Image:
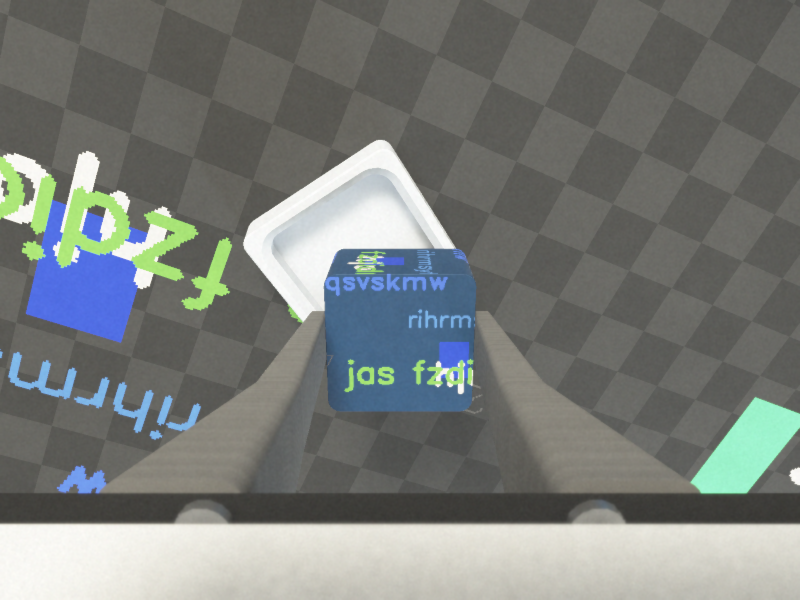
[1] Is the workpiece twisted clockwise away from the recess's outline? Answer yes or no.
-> Yes
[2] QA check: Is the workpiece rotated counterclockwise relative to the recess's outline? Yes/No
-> No
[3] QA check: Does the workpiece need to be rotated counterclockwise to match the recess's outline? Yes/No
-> Yes
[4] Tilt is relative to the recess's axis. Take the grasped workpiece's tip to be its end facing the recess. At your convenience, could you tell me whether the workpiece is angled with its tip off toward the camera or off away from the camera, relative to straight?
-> Away
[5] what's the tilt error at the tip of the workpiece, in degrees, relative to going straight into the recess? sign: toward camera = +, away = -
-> -8°
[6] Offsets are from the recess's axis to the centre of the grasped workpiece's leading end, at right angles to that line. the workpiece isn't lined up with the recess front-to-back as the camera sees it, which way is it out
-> back, away from the camera
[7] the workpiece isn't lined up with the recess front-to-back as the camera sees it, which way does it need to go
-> forward, toward the camera
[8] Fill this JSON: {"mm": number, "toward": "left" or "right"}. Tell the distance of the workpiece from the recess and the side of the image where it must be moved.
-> {"mm": 7.1, "toward": "left"}
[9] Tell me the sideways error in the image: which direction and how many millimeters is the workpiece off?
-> Right, 7.1 mm
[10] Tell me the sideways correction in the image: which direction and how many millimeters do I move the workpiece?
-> Left, 7.1 mm
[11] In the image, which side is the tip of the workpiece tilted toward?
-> Right
